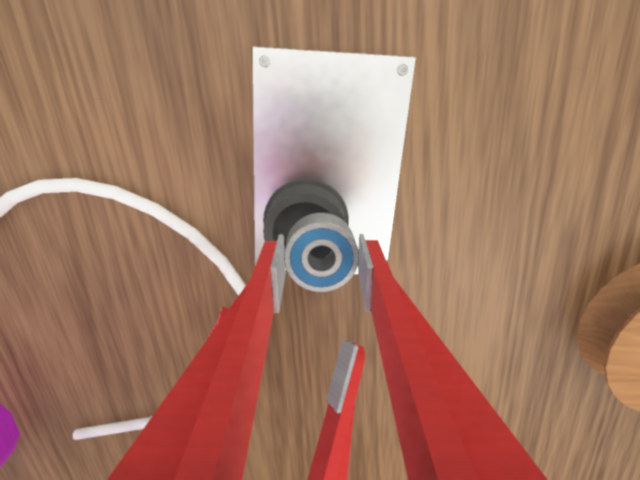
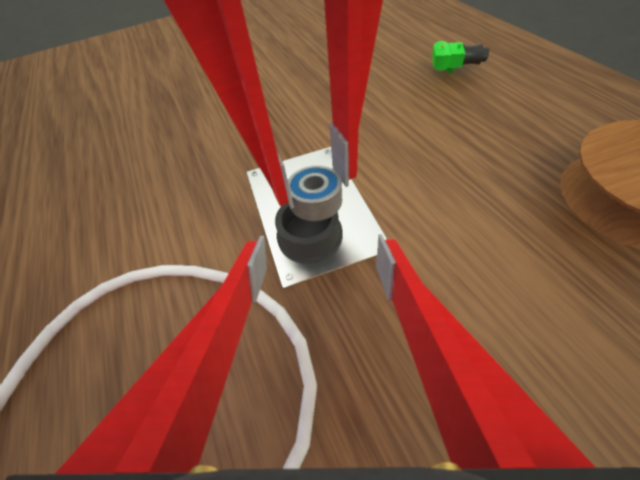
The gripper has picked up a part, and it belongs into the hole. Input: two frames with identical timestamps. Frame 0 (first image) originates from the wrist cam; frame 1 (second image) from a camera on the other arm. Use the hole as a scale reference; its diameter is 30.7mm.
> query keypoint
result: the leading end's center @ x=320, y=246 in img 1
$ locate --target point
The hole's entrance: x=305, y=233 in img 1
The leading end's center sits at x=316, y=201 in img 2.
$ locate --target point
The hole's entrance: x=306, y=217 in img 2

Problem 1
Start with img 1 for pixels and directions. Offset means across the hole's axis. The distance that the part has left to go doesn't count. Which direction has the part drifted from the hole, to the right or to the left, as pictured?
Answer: It has drifted to the right.

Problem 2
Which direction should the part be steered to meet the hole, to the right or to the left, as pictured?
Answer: It should be steered to the left.

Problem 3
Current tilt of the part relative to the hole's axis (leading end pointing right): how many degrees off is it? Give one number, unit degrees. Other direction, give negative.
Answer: -1

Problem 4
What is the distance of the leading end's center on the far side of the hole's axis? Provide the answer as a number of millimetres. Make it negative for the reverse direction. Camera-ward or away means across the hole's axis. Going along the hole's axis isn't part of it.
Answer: 0.9
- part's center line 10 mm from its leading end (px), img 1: x=321, y=254
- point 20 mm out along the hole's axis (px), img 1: x=303, y=251
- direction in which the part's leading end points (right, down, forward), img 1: [-0.02, -0.33, 0.94]
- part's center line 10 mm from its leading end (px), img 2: x=314, y=188
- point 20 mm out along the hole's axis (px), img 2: x=302, y=194
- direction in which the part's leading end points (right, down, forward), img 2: [0.09, 0.63, 0.77]
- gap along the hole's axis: 11.7 mm
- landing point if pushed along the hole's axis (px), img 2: x=318, y=214
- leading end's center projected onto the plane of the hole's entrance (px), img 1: x=320, y=236
